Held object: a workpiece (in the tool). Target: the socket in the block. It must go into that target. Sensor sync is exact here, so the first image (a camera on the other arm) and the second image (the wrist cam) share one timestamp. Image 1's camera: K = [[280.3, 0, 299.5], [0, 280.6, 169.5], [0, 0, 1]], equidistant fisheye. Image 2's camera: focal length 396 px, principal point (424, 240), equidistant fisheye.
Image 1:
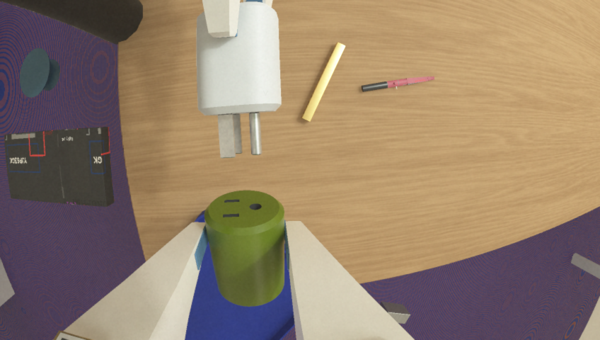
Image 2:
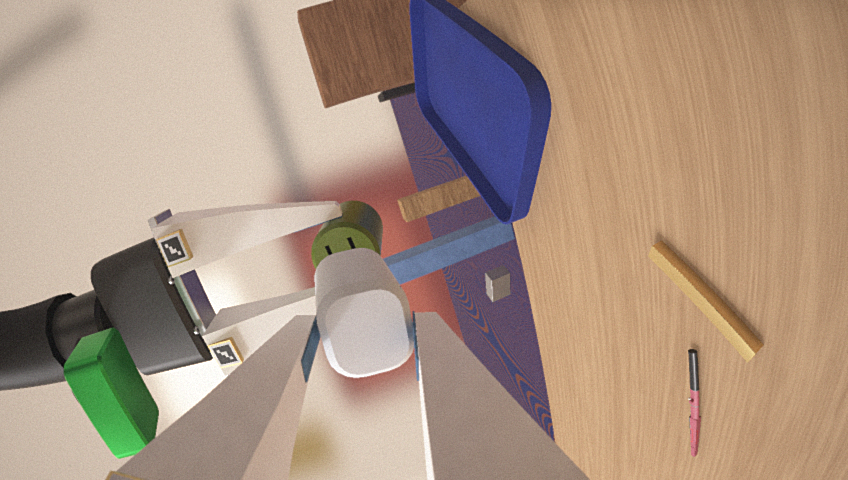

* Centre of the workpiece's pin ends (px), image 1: (243, 155)
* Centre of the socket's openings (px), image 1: (242, 207)
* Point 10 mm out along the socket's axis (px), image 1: (241, 187)
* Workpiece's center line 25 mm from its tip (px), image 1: (240, 97)
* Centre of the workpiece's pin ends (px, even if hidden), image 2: (349, 274)
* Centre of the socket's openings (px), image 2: (344, 256)
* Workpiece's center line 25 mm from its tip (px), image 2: (355, 293)
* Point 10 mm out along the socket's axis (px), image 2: (341, 263)
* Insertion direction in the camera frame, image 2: [-0.07, -0.33, 0.94]
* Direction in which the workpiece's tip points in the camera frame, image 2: [-0.27, -0.22, 0.94]
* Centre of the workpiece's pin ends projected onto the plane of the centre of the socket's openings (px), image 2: (354, 256)
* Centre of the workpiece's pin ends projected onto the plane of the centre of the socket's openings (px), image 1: (246, 201)
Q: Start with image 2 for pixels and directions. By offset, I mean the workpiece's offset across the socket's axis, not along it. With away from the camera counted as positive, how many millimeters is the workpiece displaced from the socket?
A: -1.8 mm
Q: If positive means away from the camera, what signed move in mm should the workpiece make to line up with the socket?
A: +1.8 mm
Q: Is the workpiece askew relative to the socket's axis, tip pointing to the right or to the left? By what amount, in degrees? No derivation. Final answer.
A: Left, 9°
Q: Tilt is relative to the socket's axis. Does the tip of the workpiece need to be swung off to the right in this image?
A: Yes.
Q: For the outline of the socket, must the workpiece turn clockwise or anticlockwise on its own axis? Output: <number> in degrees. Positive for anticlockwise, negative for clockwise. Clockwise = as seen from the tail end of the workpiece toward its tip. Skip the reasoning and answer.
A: 12
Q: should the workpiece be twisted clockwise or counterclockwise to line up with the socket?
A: counterclockwise
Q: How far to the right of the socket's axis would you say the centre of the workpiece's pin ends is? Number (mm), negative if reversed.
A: 4.8
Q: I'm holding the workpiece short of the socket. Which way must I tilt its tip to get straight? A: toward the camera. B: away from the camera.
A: A
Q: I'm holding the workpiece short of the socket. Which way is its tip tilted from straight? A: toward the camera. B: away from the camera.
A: B
